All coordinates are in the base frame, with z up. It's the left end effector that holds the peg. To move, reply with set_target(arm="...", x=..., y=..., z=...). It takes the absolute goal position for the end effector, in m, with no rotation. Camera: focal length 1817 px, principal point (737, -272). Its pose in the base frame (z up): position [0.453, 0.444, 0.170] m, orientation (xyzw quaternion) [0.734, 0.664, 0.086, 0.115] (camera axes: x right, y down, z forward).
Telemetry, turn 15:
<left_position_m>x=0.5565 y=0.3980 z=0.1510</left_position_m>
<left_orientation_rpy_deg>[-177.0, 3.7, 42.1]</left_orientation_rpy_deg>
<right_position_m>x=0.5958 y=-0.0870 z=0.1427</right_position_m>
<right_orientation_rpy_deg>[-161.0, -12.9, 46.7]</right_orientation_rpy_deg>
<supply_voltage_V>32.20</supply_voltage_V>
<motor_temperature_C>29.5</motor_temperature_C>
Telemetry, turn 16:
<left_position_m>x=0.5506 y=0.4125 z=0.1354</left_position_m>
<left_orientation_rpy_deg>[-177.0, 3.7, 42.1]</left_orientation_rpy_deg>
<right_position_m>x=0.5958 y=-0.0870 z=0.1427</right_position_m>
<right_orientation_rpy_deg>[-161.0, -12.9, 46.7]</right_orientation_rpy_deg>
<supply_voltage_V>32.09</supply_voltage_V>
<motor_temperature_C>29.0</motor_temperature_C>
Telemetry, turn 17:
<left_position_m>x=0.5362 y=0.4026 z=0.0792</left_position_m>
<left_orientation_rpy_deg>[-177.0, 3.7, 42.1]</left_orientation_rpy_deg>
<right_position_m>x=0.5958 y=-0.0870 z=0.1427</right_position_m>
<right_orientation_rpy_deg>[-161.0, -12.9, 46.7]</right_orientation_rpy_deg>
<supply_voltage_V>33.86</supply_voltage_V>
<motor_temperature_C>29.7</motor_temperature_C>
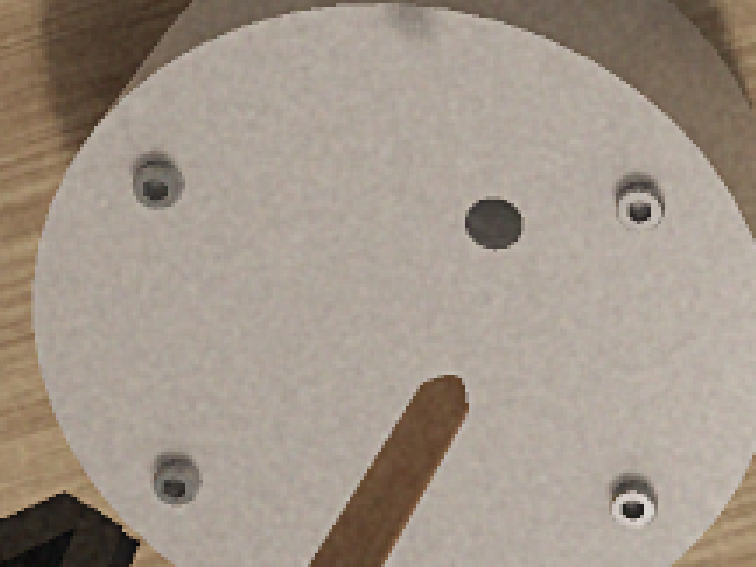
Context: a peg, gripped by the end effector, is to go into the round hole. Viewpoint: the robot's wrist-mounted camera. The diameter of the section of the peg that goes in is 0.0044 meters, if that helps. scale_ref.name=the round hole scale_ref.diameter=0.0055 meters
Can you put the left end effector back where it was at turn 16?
set_target(arm="left", x=0.5506, y=0.4125, z=0.1354)

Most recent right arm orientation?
[-161.0, -12.9, 46.7]

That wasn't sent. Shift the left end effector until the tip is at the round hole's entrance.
set_target(arm="left", x=0.5360, y=0.4024, z=0.0556)

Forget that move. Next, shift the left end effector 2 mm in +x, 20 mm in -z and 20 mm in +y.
set_target(arm="left", x=0.5382, y=0.4226, z=0.0592)
